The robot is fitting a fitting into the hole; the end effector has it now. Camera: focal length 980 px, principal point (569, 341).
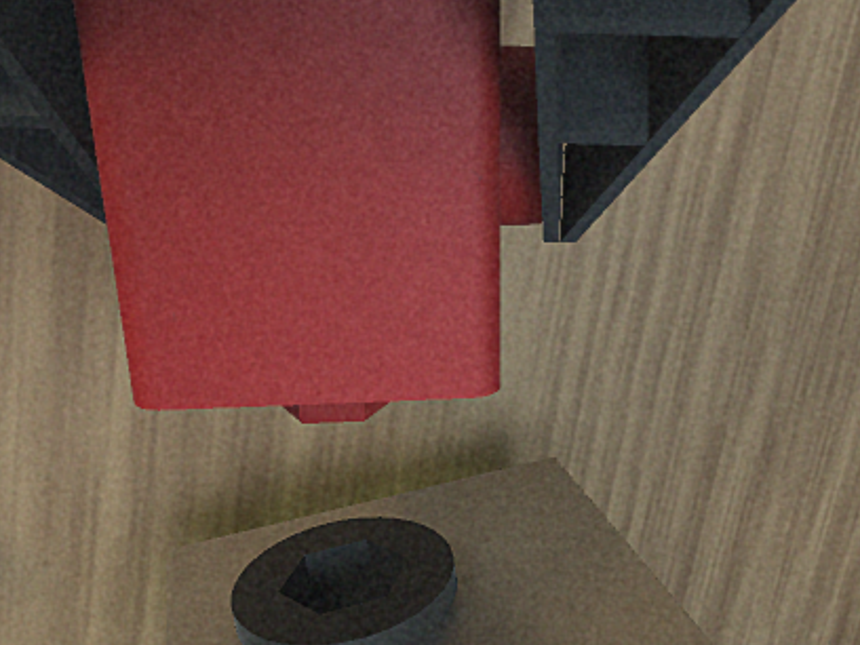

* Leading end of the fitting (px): (337, 400)
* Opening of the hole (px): (344, 574)
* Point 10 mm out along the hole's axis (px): (330, 496)
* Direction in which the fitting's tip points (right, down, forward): [-0.02, 0.93, 0.36]
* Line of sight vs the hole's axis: 58°
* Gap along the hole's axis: 20 mm
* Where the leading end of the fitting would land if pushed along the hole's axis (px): (362, 555)
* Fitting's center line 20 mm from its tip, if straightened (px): (307, 219)

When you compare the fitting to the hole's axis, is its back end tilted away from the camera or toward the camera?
Toward

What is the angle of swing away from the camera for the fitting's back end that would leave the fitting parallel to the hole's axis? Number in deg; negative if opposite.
2

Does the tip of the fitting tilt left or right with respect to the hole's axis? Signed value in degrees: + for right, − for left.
-5

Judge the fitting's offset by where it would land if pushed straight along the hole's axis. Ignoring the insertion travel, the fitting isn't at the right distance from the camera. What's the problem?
It's too far from the camera.

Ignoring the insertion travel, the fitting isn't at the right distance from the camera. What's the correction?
Bring it closer to the camera.

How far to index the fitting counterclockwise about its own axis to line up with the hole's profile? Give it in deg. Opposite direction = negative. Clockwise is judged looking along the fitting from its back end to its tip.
13

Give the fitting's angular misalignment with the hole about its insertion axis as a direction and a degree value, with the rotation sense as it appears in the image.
clockwise 13 deg
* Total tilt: 5°
